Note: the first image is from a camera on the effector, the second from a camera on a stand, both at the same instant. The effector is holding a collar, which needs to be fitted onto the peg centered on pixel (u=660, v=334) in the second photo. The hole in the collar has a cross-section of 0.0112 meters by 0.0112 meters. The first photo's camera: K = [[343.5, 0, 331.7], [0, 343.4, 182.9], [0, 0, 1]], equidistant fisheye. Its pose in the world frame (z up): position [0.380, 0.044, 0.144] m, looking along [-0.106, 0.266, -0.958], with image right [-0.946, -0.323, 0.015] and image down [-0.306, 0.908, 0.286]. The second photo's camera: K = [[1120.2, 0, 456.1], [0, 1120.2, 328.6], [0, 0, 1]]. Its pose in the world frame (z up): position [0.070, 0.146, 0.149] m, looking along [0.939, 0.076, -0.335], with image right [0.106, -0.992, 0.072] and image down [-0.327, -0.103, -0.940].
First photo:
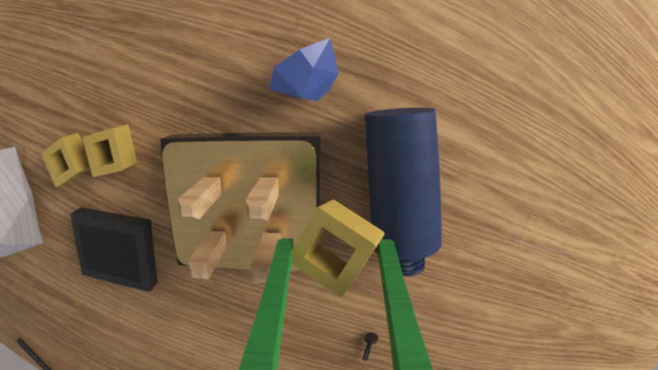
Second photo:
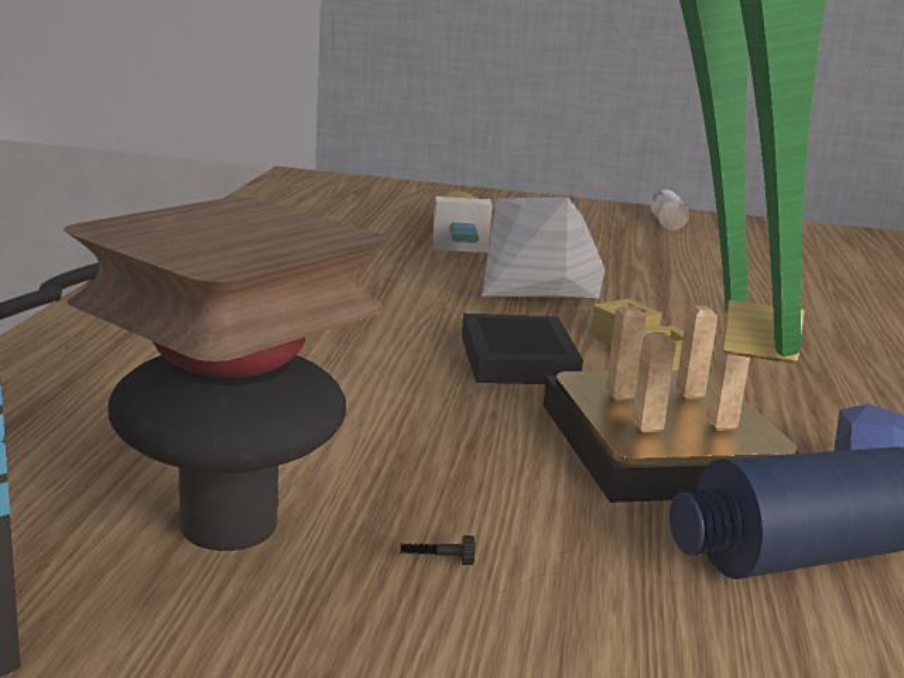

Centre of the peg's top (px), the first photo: (260, 276)
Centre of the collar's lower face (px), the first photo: (343, 240)
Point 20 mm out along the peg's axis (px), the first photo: (249, 311)
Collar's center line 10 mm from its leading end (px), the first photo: (333, 250)
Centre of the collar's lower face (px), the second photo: (757, 357)
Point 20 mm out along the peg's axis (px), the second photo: (669, 268)
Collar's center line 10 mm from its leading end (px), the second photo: (763, 320)
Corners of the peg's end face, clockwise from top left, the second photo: (651, 332), (664, 332), (669, 336), (656, 337)
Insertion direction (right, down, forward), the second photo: [-0.07, 0.94, 0.33]
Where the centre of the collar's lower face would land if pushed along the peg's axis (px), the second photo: (755, 370)
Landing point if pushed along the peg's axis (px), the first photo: (342, 235)
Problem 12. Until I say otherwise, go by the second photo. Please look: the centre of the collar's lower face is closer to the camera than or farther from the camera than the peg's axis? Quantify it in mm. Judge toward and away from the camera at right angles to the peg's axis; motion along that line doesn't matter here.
Closer, 17 mm
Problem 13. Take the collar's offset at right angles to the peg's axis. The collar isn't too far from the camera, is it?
No, it isn't.
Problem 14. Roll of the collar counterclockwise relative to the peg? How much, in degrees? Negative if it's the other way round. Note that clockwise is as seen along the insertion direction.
-27.6
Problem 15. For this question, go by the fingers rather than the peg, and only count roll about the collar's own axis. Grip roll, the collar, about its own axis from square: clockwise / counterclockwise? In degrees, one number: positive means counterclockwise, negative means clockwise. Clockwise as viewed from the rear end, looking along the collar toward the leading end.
-29.0
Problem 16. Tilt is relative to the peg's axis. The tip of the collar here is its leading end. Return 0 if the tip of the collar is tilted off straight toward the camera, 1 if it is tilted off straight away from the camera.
0
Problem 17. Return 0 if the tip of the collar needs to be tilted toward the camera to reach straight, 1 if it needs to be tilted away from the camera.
1
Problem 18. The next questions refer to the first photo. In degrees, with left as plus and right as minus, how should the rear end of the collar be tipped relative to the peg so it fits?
-20.7°
